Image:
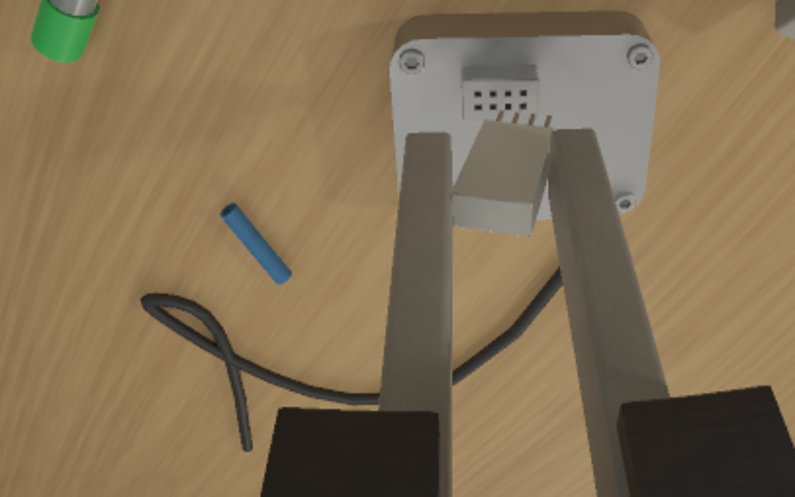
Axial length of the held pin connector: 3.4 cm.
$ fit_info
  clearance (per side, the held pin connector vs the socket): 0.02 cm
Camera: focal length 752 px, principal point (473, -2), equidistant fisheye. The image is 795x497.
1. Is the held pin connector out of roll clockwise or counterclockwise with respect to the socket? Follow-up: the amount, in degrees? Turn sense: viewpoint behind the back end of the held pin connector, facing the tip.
0.0°
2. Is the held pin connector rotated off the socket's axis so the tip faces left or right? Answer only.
right
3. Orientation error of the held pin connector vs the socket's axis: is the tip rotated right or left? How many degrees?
right, 15.1°
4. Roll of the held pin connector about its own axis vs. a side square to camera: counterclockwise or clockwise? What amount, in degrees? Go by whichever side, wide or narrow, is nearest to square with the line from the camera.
counterclockwise, 15.6°
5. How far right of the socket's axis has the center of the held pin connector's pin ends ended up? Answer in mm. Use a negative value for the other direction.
5
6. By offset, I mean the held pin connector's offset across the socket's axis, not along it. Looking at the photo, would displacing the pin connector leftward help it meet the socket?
Yes
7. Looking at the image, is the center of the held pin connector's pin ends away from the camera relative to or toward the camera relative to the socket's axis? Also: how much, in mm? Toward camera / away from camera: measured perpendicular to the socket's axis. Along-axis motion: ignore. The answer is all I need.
0 mm
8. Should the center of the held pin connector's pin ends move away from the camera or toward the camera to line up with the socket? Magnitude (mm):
0 mm
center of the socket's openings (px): (500, 100)
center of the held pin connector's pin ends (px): (525, 121)
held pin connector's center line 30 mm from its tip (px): (495, 203)
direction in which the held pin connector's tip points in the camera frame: [0.24, -0.37, 0.90]
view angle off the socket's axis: 30.3°
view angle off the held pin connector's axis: 33.1°
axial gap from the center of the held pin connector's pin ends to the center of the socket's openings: 11 mm
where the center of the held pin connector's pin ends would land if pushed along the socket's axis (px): (521, 97)
